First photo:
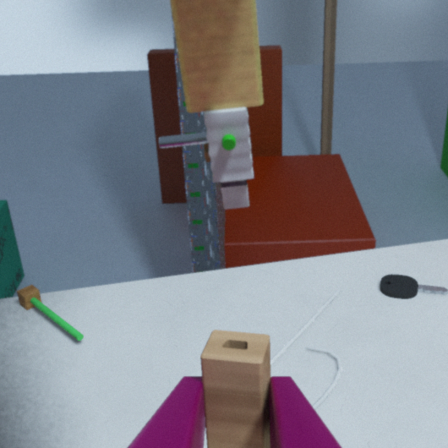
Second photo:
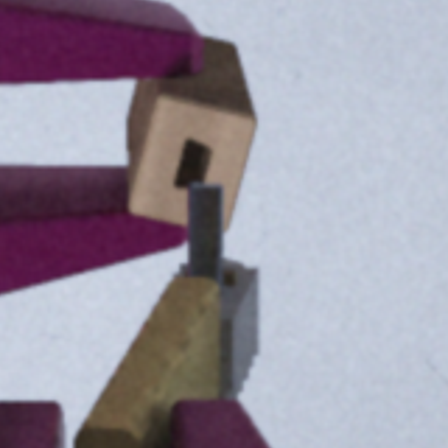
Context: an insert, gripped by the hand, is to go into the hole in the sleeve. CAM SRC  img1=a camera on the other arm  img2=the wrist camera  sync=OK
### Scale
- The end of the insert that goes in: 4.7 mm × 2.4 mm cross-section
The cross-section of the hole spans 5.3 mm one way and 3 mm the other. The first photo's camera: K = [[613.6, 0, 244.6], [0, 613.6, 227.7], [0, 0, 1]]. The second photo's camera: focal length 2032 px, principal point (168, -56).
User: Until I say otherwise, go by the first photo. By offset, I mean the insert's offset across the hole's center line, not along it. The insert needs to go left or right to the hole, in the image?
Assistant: Left
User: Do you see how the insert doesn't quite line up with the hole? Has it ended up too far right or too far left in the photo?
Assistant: It's ended up too far right.
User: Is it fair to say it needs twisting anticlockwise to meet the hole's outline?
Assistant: No
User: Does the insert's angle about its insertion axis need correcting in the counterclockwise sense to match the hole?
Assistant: No.
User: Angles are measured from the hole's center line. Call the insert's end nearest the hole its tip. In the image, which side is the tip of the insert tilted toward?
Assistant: Right
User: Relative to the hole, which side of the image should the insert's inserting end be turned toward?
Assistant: Left
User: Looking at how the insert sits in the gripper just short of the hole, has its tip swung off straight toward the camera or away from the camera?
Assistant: Its tip has swung 12° away from the camera.
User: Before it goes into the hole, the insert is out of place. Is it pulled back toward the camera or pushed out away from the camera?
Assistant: Pushed out
